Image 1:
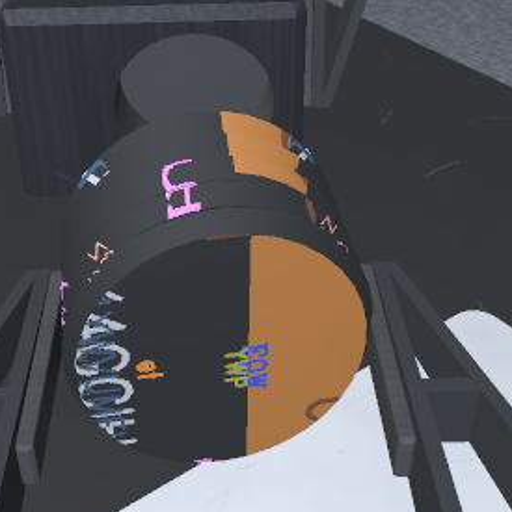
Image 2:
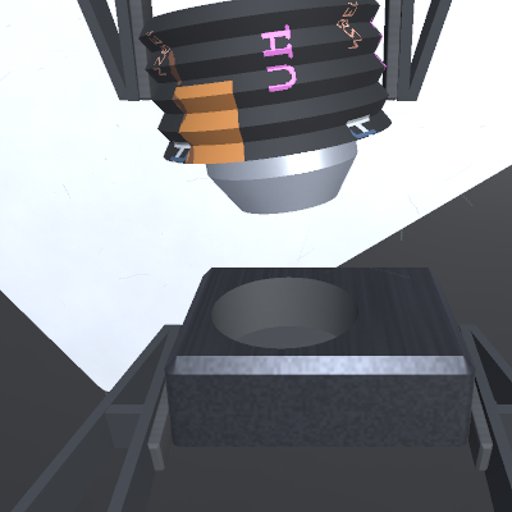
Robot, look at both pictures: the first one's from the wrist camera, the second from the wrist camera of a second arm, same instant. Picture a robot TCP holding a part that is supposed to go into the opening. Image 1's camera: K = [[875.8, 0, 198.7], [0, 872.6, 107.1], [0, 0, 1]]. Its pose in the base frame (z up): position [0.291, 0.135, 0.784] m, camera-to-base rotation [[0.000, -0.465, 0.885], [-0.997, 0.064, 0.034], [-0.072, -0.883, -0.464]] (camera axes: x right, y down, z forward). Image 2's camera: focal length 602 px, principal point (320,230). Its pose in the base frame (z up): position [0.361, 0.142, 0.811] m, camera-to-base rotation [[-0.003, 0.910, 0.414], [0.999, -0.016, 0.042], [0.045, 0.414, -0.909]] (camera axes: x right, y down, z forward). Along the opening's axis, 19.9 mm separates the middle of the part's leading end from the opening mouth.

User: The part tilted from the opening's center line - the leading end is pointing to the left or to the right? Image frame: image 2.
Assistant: Right
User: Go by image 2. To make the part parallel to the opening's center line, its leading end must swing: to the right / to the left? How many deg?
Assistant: Left, 7.4°
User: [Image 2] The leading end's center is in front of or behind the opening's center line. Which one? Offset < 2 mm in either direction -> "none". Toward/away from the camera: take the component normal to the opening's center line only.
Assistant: Behind
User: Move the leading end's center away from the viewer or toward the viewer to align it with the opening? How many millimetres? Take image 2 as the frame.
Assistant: Toward, 3 mm
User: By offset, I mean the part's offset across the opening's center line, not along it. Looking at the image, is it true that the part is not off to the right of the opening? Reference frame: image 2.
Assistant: No
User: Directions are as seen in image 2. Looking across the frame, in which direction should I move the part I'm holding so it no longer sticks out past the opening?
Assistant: To the left.
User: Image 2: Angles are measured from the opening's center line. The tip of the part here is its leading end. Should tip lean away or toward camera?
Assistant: away
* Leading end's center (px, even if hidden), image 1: (189,190)
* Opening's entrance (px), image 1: (194,105)
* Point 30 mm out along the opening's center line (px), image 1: (194,218)
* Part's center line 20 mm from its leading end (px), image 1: (209,289)
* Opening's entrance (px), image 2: (285,308)
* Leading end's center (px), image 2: (288,199)
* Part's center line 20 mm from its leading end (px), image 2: (270,82)
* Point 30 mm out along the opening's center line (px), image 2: (281,146)
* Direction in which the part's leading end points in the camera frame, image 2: [0.13, 0.95, 0.28]
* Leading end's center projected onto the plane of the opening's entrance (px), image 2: (290,301)
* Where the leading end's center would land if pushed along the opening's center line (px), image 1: (189,119)
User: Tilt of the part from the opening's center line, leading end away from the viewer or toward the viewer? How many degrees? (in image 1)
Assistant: Toward, 4.1°
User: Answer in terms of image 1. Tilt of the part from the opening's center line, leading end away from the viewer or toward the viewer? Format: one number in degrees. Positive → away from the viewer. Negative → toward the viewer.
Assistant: -4.1
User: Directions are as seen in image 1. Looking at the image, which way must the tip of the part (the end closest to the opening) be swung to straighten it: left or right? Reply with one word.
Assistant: right
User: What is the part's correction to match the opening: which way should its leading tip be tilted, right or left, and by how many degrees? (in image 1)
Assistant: Right, 7.9 degrees
